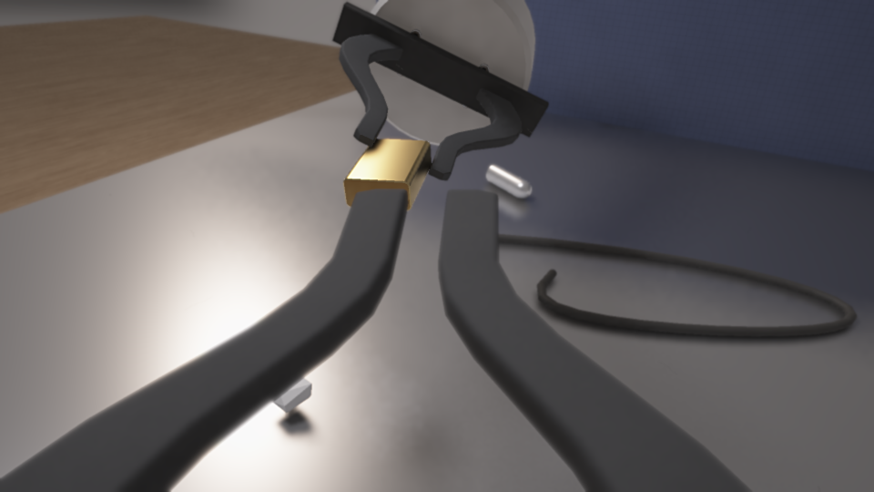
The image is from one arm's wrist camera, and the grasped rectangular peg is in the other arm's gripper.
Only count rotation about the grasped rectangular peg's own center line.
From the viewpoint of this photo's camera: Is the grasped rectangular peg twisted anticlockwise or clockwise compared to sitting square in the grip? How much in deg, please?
anticlockwise, 26°
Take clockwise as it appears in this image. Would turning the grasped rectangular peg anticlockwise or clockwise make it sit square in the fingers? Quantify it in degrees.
clockwise, 26°
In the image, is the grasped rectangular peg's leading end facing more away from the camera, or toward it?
toward
